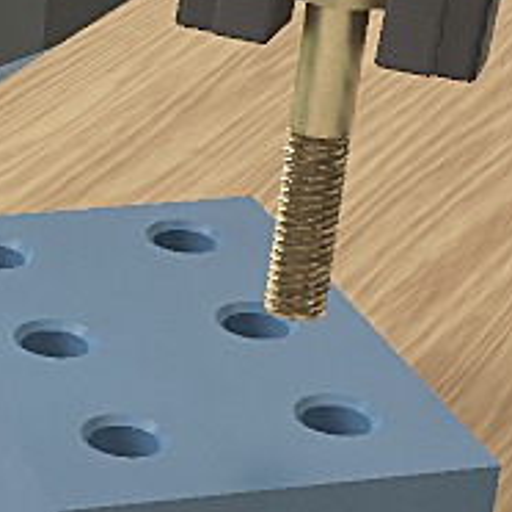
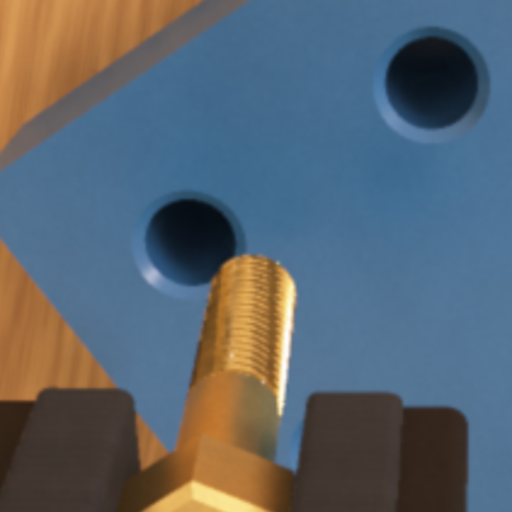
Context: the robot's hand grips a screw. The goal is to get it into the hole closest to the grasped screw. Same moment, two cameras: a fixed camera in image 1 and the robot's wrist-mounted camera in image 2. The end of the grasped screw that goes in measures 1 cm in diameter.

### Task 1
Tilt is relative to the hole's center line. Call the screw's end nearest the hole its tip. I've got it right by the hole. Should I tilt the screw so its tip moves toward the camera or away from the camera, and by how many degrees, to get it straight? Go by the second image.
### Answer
Tip away from the camera, 5.6°

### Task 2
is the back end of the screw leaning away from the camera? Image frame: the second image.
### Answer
yes

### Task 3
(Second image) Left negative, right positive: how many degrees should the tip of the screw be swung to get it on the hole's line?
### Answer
1.7°

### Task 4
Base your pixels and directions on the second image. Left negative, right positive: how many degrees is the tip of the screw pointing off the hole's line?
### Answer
-1.7°

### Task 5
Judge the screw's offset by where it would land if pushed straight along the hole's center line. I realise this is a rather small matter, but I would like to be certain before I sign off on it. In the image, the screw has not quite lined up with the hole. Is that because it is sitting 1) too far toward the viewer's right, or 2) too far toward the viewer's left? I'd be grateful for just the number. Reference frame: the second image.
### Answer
1
